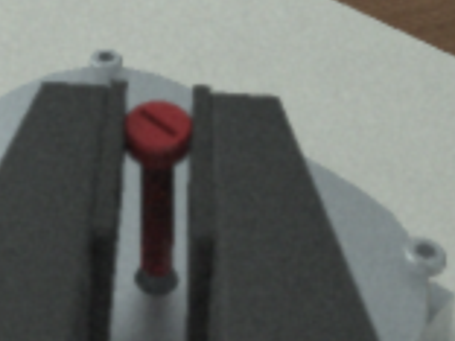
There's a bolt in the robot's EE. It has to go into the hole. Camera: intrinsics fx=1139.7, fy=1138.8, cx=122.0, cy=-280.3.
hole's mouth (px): (156, 278)
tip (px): (156, 264)
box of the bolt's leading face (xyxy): [139, 249, 174, 278]
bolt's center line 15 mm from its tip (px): (157, 166)
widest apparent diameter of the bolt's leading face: 35 px
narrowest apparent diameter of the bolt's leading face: 29 px
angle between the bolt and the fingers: 81.9°
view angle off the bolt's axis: 40.1°
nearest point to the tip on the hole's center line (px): (157, 263)
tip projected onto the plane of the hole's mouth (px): (156, 278)

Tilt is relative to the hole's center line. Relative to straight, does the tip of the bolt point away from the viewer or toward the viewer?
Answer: away

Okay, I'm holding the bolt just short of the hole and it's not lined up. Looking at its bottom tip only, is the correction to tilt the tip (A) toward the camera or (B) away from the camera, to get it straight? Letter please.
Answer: A
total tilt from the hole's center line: 6.6°
